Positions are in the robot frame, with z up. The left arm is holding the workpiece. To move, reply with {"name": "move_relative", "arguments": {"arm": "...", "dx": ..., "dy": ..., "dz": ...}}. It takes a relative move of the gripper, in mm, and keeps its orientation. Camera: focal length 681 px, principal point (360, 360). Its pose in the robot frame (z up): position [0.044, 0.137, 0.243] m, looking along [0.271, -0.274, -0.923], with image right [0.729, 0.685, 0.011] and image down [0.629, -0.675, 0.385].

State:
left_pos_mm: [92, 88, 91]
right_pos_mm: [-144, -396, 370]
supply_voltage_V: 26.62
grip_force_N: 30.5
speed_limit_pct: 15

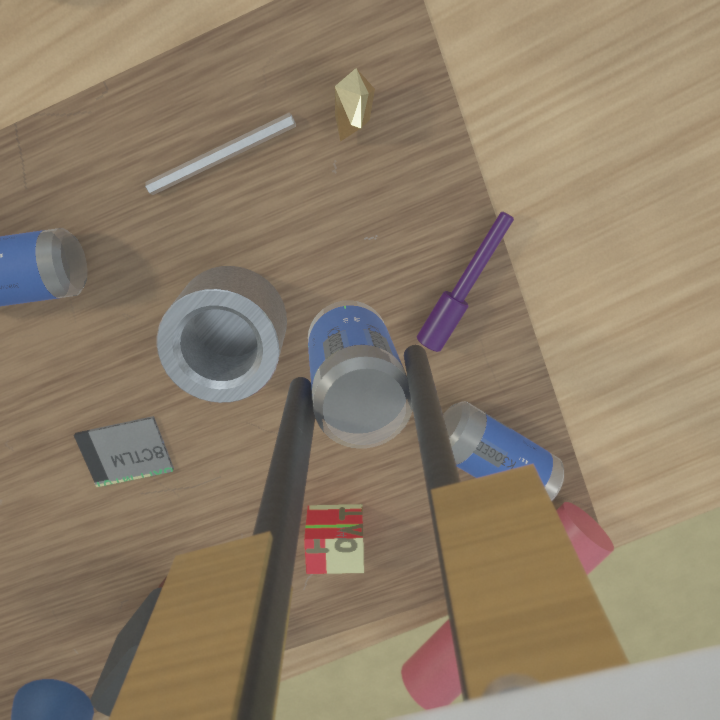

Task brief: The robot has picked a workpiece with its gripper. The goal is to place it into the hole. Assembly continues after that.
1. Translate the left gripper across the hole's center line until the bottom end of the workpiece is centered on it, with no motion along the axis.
{"name": "move_relative", "arguments": {"arm": "left", "dx": -22, "dy": -38, "dz": 0}}
